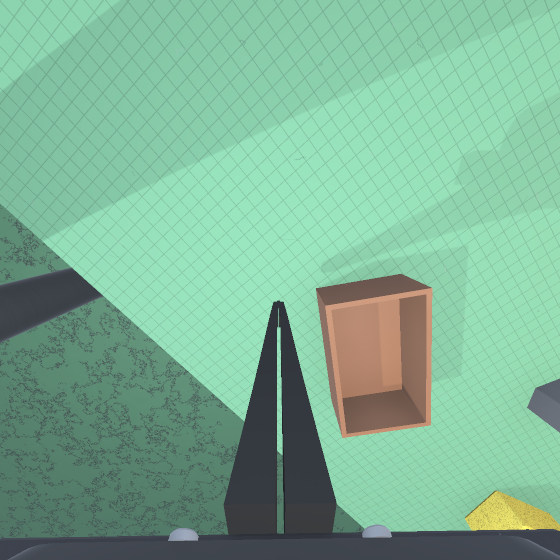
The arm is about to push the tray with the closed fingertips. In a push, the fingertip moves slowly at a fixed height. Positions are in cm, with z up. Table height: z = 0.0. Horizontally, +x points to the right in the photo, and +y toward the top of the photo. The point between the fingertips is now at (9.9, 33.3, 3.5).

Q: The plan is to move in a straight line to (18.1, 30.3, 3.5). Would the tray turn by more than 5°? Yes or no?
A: Yes
